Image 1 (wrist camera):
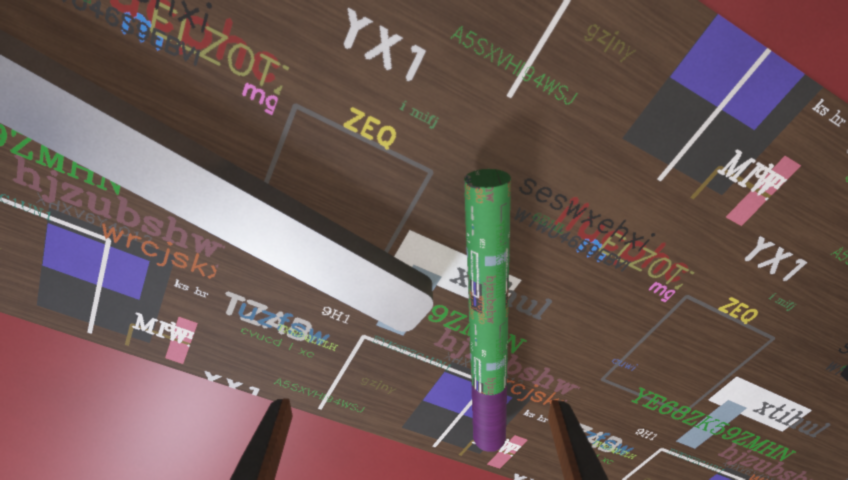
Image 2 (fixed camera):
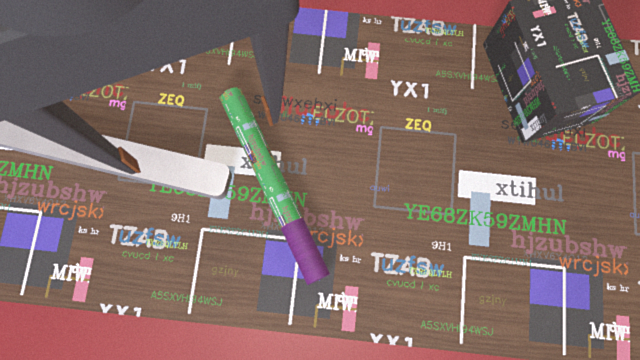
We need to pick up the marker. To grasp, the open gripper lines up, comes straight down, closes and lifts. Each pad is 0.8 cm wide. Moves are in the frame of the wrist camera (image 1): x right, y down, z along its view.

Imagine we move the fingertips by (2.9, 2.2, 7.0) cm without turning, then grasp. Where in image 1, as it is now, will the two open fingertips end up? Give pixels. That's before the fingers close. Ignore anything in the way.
(400, 399) and (571, 400)

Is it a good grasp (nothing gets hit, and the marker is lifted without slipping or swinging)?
No.

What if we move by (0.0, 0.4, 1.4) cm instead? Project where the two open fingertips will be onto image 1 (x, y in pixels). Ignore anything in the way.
(303, 405) and (538, 406)

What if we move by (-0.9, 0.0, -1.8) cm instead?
(237, 430) and (532, 432)
